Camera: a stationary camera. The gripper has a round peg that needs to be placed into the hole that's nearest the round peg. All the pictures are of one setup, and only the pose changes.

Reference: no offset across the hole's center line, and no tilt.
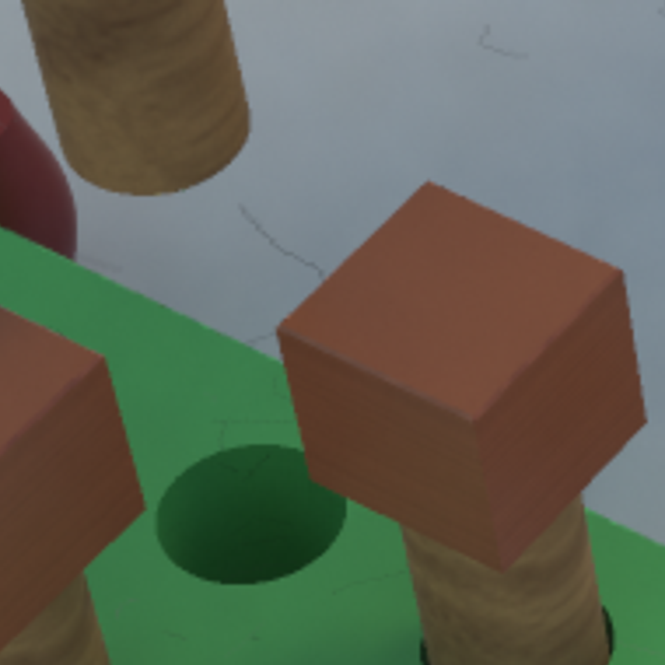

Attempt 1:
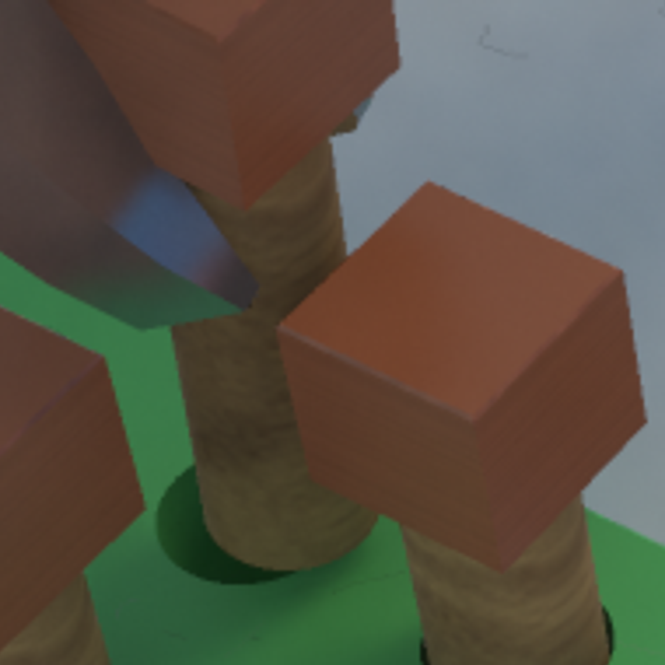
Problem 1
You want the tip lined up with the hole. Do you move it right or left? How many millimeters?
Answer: 5.2 mm left

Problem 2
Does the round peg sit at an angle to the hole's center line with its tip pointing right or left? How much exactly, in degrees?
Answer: 3 deg left
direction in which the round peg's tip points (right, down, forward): [-0.06, 0.60, 0.80]

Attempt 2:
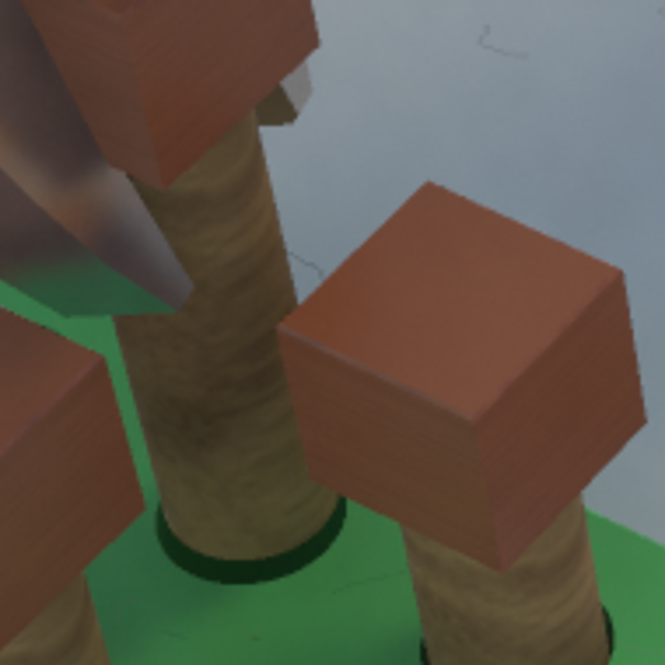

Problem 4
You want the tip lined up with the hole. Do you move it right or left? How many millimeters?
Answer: 0.5 mm left

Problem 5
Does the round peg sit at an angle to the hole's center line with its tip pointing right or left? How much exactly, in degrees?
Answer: 0 deg
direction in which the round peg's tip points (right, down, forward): [-0.01, 0.61, 0.79]

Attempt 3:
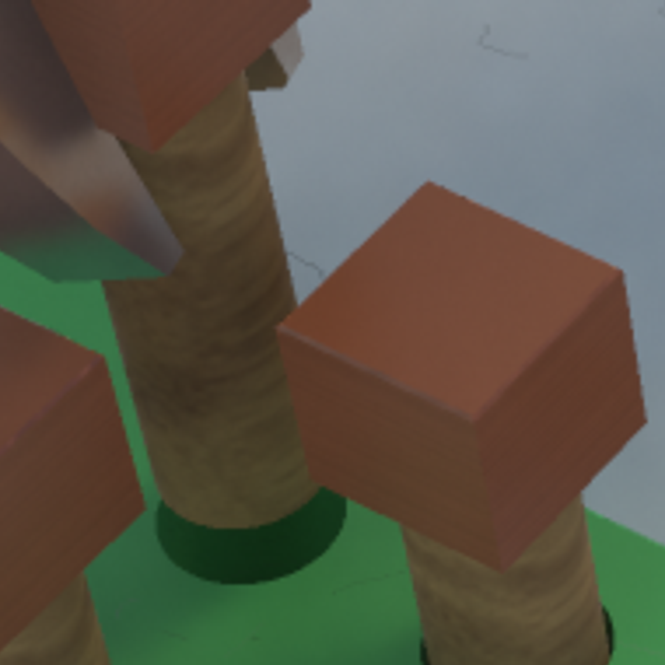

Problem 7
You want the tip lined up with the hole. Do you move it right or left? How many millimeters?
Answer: 0.4 mm left

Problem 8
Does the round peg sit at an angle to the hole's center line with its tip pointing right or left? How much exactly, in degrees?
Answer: 0 deg
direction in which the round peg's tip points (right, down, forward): [-0.01, 0.61, 0.79]

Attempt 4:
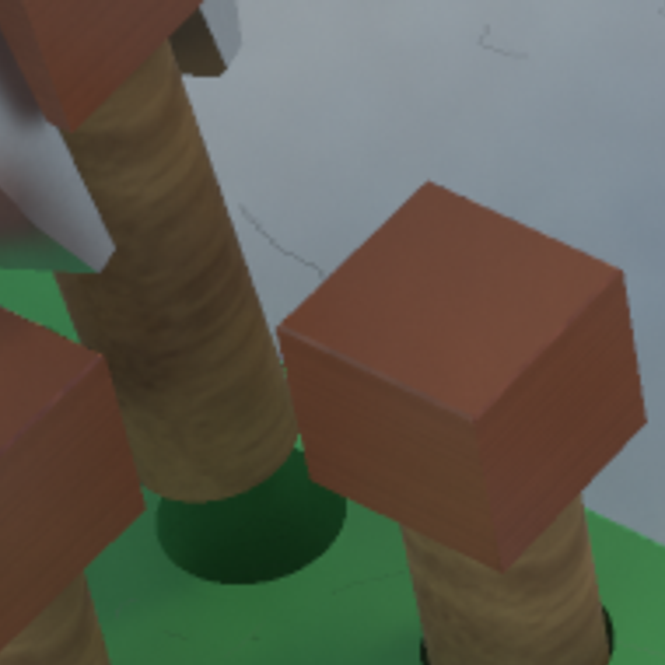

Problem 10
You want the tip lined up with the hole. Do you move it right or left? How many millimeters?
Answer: 2.2 mm right

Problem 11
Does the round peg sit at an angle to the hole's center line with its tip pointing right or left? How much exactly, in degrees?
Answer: 4 deg right
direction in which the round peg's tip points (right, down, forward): [0.06, 0.59, 0.80]

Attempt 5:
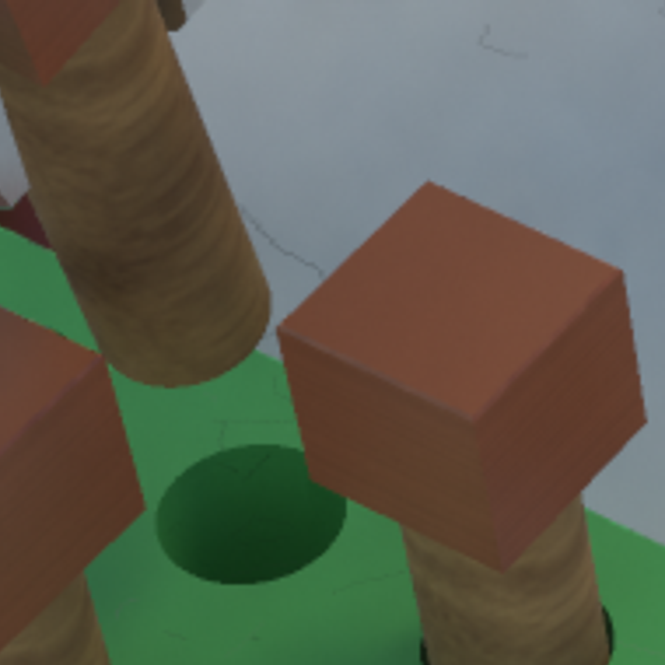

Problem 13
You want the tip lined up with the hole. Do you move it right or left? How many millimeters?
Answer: 2.0 mm right

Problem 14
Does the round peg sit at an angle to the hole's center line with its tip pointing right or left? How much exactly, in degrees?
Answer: 5 deg right
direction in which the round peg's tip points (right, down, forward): [0.03, 0.46, 0.89]

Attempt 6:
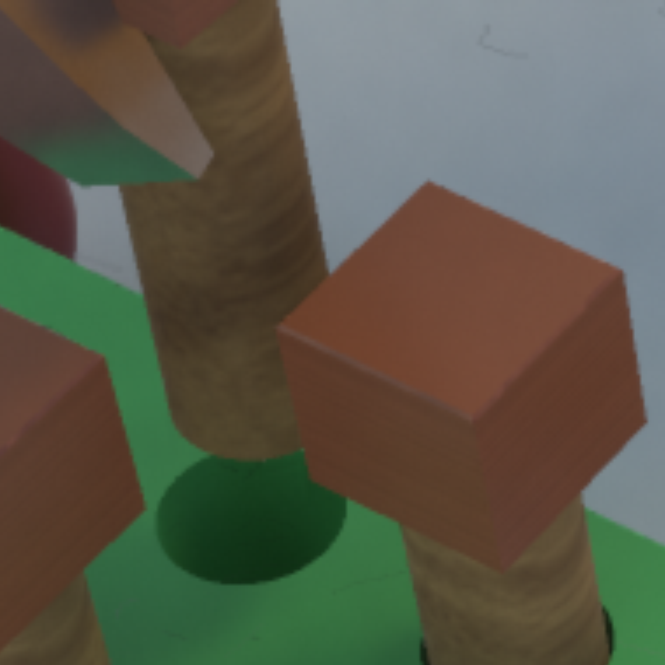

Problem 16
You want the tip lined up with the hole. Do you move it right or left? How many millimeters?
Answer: 4.4 mm left

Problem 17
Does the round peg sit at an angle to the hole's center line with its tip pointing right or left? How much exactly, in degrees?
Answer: 1 deg left
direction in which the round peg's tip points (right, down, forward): [-0.02, 0.64, 0.77]

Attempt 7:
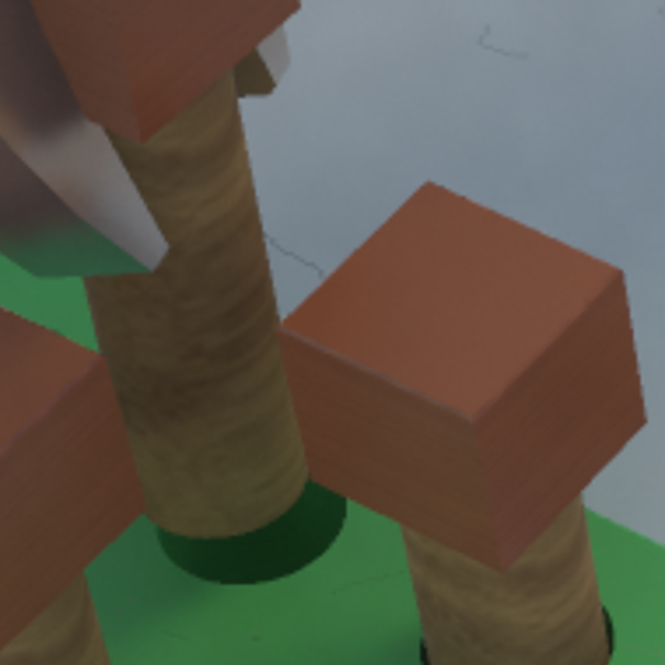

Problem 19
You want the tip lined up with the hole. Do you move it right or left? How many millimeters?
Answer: 2.8 mm right

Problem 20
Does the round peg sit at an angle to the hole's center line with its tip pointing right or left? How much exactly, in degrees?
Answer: 2 deg left
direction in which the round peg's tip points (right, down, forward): [-0.03, 0.64, 0.77]
